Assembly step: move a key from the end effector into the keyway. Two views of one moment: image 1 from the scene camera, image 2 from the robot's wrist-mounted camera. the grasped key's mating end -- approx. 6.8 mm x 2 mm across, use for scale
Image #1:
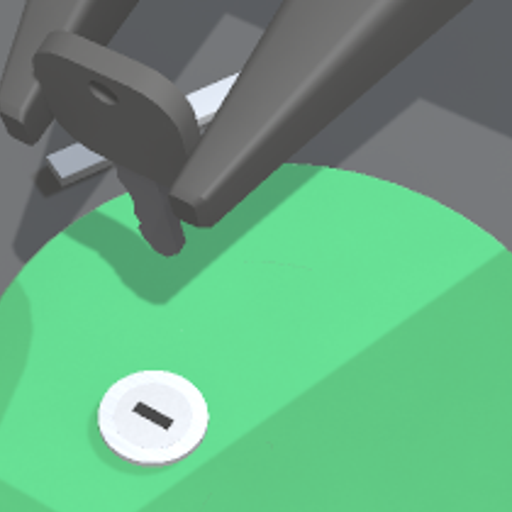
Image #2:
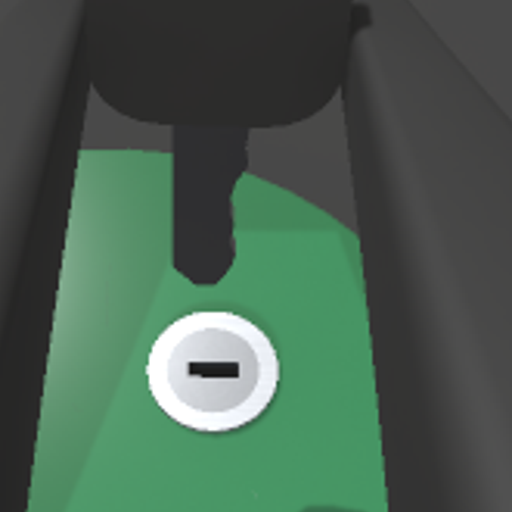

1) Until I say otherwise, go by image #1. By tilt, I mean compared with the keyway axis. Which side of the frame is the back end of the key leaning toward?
Left

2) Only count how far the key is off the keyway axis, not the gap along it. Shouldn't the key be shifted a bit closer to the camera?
Yes

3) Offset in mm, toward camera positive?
-1.1 mm

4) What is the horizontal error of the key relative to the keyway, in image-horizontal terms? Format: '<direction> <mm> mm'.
right 1.9 mm

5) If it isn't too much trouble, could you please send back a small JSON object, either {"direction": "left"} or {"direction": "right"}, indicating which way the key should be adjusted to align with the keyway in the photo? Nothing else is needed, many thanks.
{"direction": "left"}

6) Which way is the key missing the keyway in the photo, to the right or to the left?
It's missing it to the right.

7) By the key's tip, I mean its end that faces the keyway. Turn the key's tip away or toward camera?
toward

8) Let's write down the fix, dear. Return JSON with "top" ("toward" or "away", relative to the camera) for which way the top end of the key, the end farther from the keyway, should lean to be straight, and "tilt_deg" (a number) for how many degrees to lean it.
{"top": "away", "tilt_deg": 12}
